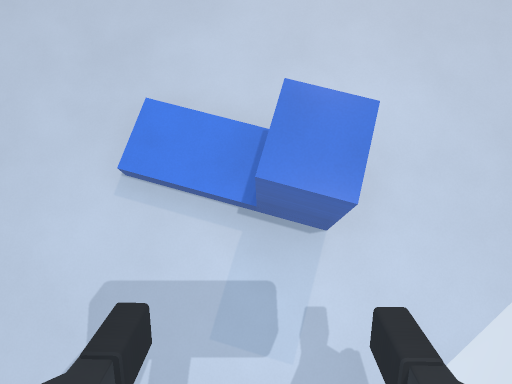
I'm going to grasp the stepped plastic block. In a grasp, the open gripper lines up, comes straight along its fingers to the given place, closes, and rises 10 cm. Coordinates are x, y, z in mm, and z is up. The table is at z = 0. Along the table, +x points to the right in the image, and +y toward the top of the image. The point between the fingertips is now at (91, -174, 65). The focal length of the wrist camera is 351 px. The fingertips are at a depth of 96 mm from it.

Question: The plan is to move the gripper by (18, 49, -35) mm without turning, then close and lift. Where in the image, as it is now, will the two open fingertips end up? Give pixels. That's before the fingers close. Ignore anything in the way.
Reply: (230, 188) and (378, 189)

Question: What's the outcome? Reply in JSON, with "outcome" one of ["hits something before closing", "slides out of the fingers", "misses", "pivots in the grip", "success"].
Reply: {"outcome": "success"}
